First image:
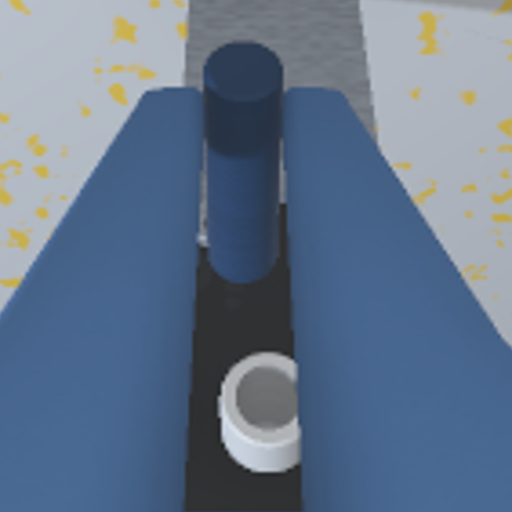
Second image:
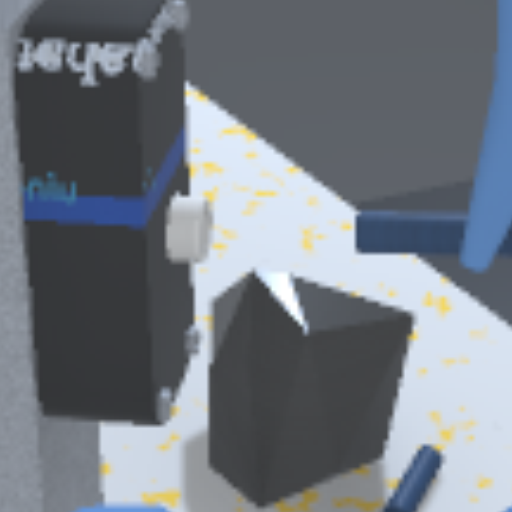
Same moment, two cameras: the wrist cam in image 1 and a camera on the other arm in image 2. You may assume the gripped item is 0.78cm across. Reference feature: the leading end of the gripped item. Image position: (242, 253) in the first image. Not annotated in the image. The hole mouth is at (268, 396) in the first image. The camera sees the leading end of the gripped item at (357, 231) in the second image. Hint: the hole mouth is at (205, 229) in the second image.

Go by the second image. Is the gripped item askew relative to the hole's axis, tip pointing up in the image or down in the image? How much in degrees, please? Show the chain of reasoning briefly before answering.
Tip at (357, 231)
20 mm back along its center line: (463, 234)
If it were straight, that would be at (463, 238)
The difference has a component of 4.0 px up in the image
At about 5.47 px/mm, that's 4.0 / 5.47 = 0.7 mm
Its back end leans asin(0.7 / 20) = 2° that way, so its tip points down in the image
Answer: down, 2°
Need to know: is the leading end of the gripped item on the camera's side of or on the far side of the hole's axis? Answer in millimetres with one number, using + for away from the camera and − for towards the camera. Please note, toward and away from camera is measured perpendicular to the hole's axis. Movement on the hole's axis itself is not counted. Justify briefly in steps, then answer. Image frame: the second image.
The second image: tip at (357, 231), hole at (205, 229)
The first image: tip at (242, 253), hole at (268, 396)
Let g be the gap along the axis, d the offset away from the second image's camera, and s the offset downward in the second image
s ≈ -1.3 mm
In the second image it looks 28.3 mm out along the axis: 0.98 g + 0.2 d = 28.3
In the first image it looks -3.3 mm across the axis (right is positive): -0.9 d + 0.43 s = -3.3
Solving: g = 28.3 mm, d = 3.0 mm
Answer: 3.0
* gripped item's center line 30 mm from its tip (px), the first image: (243, 70)
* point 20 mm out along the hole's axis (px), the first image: (270, 300)
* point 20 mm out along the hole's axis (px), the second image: (311, 236)
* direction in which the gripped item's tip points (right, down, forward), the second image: [-0.99, -0.01, 0.16]
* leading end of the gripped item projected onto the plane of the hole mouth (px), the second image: (209, 222)
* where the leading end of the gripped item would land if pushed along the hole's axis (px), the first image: (242, 395)
